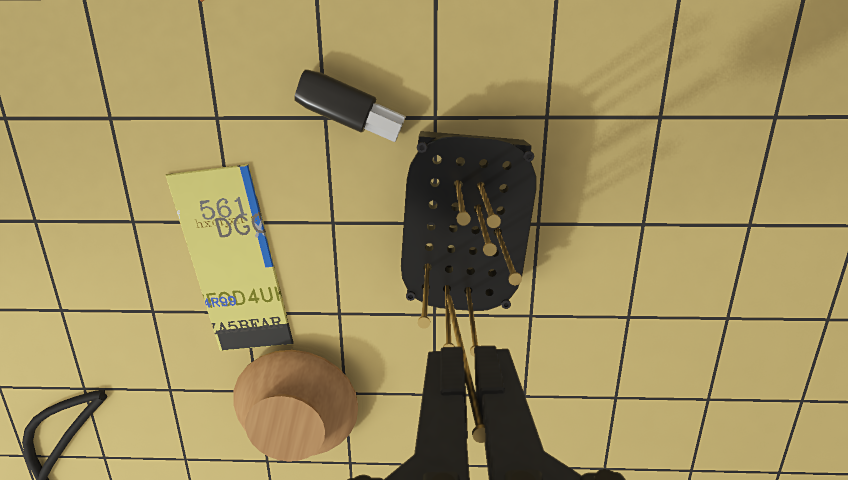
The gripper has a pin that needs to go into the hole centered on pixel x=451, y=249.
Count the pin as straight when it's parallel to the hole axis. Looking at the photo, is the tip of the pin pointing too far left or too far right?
It's pointing too far left.

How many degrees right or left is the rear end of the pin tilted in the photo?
5° right.

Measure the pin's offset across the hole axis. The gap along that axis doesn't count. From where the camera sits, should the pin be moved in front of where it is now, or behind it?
in front

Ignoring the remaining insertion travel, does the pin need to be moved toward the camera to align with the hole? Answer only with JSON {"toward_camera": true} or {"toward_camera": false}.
{"toward_camera": true}

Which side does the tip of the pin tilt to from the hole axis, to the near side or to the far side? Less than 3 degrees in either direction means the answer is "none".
none

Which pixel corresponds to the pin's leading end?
(448,294)

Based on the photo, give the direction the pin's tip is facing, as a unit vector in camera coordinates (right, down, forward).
[-0.05, -0.32, 0.95]

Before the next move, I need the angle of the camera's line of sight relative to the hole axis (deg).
21 degrees

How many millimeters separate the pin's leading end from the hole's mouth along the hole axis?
30 mm

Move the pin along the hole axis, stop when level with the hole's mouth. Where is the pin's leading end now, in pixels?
(447,264)
